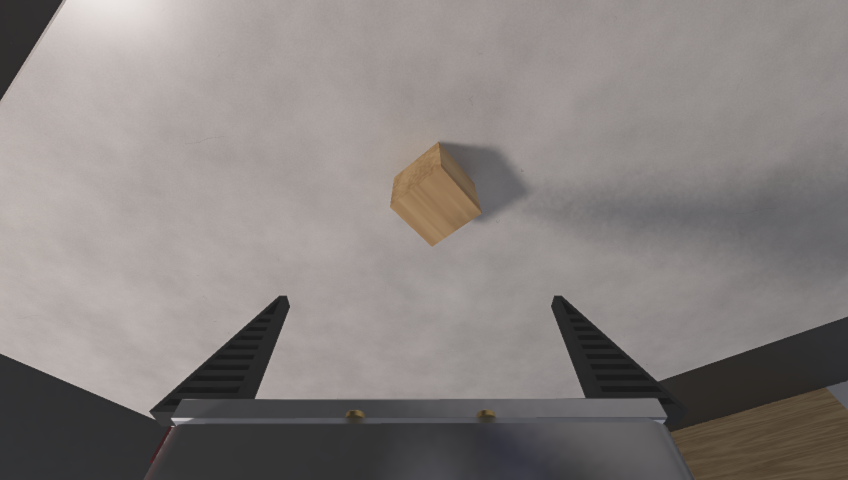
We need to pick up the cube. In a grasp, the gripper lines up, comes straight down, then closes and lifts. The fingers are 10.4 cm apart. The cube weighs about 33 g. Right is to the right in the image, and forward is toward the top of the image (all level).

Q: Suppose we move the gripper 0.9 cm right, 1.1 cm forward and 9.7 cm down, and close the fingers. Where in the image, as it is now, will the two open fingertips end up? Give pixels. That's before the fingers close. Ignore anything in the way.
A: [349, 168] and [524, 169]

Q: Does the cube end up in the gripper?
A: No

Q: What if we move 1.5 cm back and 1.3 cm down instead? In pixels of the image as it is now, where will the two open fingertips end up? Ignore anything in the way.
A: [305, 303] and [536, 303]

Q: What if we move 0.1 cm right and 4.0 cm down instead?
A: [314, 240] and [529, 240]

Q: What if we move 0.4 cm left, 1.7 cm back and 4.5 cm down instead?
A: [314, 260] and [512, 260]

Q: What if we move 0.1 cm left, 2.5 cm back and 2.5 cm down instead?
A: [311, 300] and [524, 300]

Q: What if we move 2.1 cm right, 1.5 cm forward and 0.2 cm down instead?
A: [337, 268] and [615, 268]

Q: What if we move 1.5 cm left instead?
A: [250, 301] and [514, 301]

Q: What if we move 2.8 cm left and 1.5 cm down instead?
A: [233, 276] and [477, 276]

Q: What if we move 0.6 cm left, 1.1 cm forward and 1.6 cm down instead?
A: [280, 254] and [532, 254]
